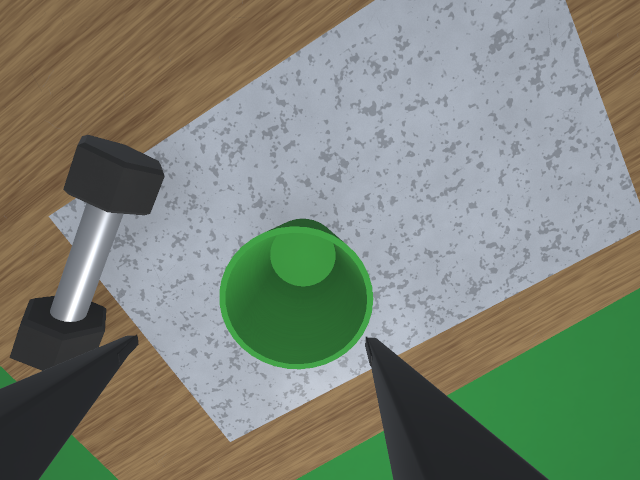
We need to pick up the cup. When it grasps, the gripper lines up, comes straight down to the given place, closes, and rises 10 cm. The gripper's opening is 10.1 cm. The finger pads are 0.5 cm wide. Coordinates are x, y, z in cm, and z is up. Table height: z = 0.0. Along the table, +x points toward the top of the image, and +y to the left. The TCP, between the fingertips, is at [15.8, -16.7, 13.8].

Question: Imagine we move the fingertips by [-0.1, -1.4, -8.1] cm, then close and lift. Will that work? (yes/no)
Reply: yes

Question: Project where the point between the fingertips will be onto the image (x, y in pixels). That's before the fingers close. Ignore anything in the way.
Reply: [295, 278]

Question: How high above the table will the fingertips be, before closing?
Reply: 5.7 cm
